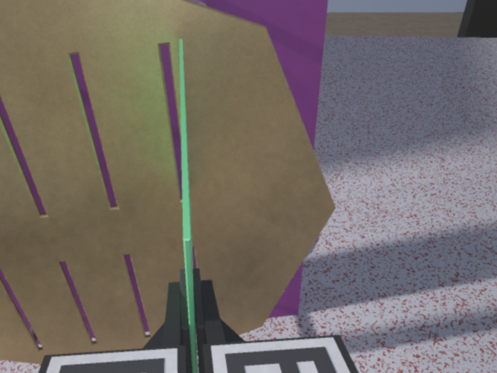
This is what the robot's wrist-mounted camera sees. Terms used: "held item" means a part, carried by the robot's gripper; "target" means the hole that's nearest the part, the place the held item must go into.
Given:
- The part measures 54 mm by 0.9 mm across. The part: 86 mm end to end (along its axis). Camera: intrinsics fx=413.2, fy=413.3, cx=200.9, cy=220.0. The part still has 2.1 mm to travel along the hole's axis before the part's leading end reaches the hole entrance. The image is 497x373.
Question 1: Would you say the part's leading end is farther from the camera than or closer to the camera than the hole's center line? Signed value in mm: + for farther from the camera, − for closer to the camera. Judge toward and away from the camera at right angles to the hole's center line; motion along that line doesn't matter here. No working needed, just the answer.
-2.9
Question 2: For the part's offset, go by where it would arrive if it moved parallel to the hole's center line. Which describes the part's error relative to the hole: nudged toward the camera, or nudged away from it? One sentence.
It's nudged toward the camera.
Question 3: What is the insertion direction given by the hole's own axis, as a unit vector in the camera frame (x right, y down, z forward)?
[-0.07, -0.61, 0.79]
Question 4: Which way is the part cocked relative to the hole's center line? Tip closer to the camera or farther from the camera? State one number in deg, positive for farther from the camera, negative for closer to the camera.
-1
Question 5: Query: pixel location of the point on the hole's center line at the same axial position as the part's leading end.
[175, 135]
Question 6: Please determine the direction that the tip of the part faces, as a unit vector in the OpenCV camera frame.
[-0.05, -0.63, 0.78]
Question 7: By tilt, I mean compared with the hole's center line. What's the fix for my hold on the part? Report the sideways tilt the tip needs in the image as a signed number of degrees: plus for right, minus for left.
-2°
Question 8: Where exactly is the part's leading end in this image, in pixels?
[185, 126]
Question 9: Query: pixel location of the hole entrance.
[175, 132]
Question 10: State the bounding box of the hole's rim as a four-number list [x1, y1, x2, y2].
[159, 44, 187, 200]
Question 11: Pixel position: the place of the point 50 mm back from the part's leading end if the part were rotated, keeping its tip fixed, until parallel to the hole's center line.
[194, 219]
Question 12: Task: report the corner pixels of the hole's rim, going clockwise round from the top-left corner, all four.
[159, 45], [168, 44], [187, 199], [181, 200]
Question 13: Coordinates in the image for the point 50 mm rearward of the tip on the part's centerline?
[188, 223]
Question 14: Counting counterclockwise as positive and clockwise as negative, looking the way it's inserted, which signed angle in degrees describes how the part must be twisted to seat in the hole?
3°
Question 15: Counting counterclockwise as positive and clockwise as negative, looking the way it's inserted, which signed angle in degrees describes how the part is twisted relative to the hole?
-3°
